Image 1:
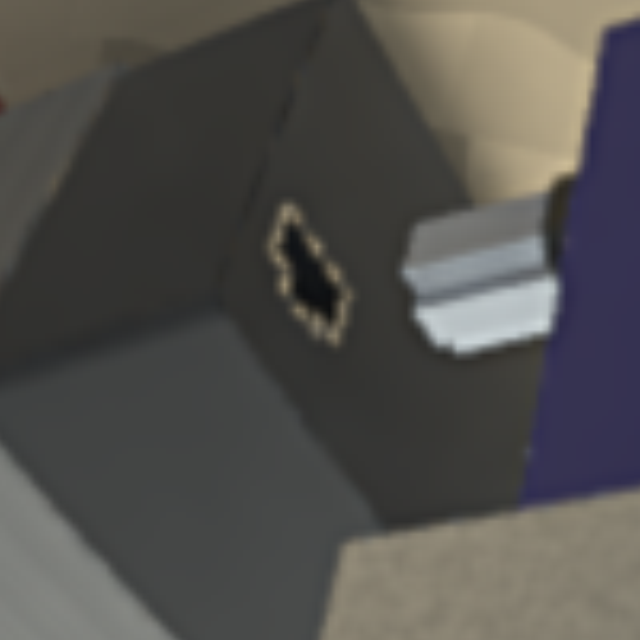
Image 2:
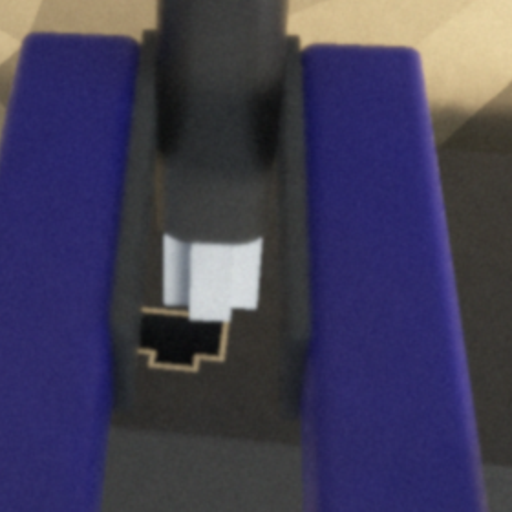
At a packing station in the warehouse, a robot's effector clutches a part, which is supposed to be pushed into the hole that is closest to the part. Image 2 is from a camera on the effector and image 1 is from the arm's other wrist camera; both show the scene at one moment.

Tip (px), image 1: (435, 288)
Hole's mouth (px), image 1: (310, 272)
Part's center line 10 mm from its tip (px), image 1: (525, 266)
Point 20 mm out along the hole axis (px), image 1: (484, 214)
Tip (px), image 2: (211, 287)
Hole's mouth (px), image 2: (178, 333)
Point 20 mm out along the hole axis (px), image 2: (179, 226)
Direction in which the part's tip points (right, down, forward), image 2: [-0.01, 0.75, 0.66]
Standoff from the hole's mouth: 13 mm
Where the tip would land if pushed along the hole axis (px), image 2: (209, 353)
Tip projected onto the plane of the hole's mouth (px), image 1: (327, 323)
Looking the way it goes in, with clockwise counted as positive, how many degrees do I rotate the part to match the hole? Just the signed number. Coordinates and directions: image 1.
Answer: +4
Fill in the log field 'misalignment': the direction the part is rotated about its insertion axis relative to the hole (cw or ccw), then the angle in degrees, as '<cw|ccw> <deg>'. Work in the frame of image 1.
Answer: ccw 4
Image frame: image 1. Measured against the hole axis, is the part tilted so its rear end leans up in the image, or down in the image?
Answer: Down
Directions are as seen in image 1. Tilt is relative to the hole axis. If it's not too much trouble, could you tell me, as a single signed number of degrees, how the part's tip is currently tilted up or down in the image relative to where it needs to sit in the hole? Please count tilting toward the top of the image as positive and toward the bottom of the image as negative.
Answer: +3°
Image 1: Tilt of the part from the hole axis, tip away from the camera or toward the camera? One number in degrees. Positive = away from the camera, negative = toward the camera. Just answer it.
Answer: 4
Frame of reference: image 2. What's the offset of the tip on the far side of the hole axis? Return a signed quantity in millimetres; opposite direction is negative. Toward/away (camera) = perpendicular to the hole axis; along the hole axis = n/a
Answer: -3
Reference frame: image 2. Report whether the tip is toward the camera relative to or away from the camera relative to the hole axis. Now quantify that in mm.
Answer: 3 mm toward
